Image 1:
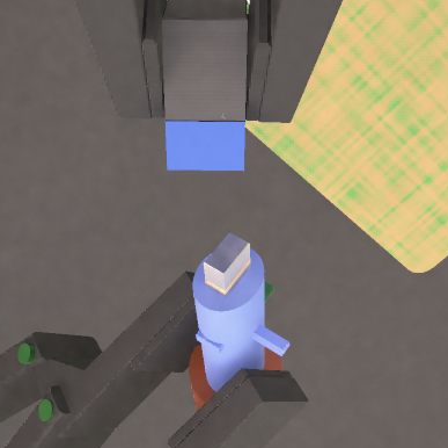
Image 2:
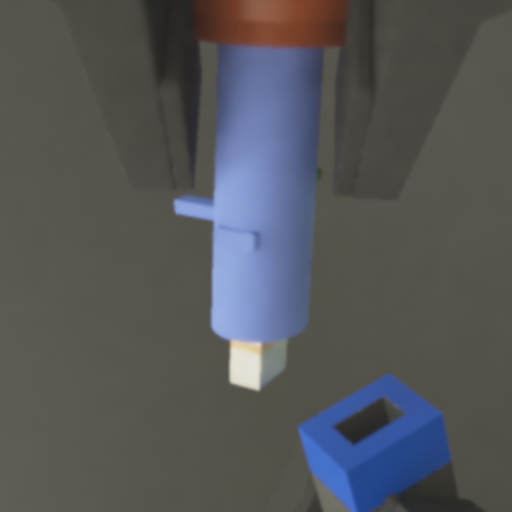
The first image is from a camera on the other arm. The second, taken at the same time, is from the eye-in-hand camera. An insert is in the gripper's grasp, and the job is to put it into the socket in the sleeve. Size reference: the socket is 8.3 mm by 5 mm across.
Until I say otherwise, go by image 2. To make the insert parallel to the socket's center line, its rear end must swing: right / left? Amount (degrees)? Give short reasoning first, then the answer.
Tip at (258, 375)
30 mm back along its center line: (267, 137)
If it were straight, that would be at (190, 162)
The difference has a component of 79.9 px right
At about 9.01 px/mm, that's 79.9 / 9.01 = 8.9 mm
Its rear end leans asin(8.9 / 30) = 17° that way, so its tip points left
So: Left, 17 degrees
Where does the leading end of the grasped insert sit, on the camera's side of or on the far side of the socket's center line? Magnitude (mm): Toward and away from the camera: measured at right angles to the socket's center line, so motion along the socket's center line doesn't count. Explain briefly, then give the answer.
Image 2: tip at (258, 375), socket at (368, 420)
Image 1: tip at (226, 252), socket at (207, 147)
Let g be the gap along the axis, d the offset away from image 2's camera, and s the offset to the right in image 2
s ≈ -12.1 mm
In image 2 it looks 8.4 mm out along the axis: 0.76 g + 0.65 d + 0.04 s = 8.4
In image 1 it looks 3.0 mm across the axis (right is positive): 0.94 d - 0.34 s = 3.0
Solving: g = 12.7 mm, d = -1.2 mm
So: Camera's side, 1.2 mm
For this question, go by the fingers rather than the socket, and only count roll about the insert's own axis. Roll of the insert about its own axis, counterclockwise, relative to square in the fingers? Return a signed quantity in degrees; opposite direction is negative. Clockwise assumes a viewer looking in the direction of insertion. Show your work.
Across its tip, its midline runs from (244, 372) to (272, 379)
Square in the fingers, that would run from (242, 375) to (274, 376)
So it's rolled about 27° clockwise
So: -27
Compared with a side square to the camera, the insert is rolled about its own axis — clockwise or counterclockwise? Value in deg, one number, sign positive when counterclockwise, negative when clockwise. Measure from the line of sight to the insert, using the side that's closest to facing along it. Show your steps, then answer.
Across its tip, its midline runs from (244, 372) to (272, 379)
Square to the camera, that would run from (242, 375) to (274, 376)
So it's rolled about 27° clockwise
So: -27
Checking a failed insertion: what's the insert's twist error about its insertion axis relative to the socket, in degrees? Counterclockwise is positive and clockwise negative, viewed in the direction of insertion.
35°
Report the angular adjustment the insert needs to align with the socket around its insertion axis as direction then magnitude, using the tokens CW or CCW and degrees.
CW 35
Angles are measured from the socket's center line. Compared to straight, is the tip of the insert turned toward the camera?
Yes
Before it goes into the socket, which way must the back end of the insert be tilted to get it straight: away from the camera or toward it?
The back end must be tilted 10° toward the camera.
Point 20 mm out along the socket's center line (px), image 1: (208, 246)
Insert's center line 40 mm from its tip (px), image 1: (235, 363)
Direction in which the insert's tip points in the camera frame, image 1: [-0.06, -0.64, -0.77]
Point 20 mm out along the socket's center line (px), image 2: (338, 297)
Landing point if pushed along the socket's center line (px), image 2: (281, 450)
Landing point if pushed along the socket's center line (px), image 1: (227, 183)
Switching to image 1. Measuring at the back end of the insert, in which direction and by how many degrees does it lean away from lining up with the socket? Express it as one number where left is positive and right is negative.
-3°
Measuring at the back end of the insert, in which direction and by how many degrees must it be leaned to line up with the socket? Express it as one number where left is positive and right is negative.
+3°
